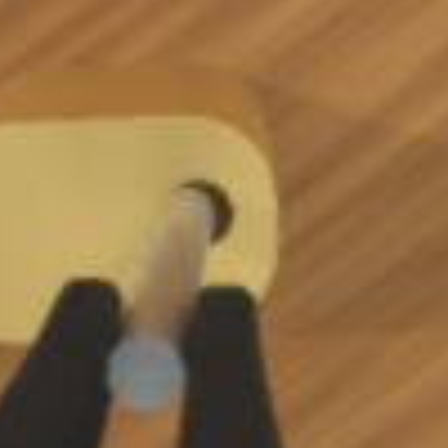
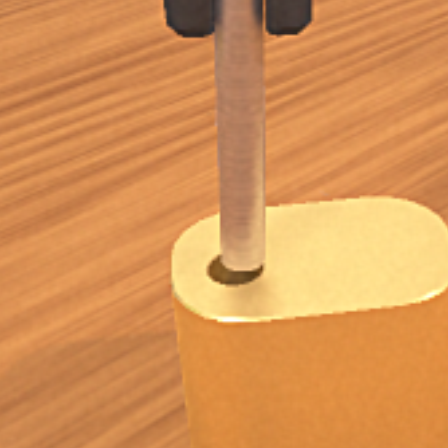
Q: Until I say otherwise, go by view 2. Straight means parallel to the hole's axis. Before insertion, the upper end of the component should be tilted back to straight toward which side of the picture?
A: Left
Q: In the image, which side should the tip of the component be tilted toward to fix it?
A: Right
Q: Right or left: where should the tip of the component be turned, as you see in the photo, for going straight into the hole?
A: right
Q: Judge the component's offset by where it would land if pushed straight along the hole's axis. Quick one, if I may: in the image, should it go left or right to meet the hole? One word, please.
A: left
